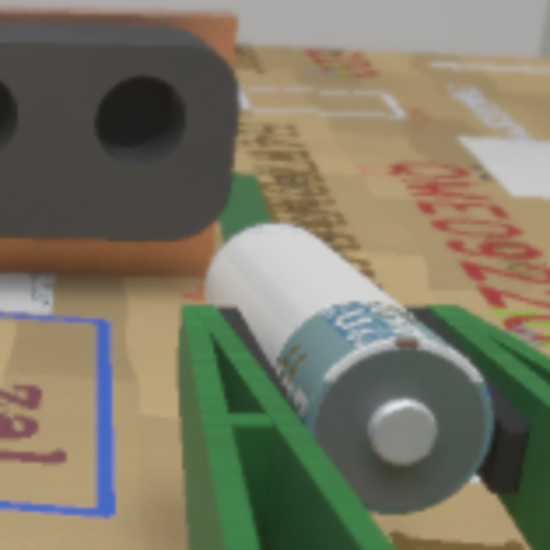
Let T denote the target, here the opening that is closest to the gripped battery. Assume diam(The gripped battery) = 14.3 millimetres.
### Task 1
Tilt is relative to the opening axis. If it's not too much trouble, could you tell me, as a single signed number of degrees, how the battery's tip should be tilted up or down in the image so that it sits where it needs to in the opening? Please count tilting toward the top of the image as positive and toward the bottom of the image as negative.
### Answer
+6°
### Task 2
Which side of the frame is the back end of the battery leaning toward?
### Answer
Left
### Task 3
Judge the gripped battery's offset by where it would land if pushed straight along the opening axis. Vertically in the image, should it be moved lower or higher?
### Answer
Lower
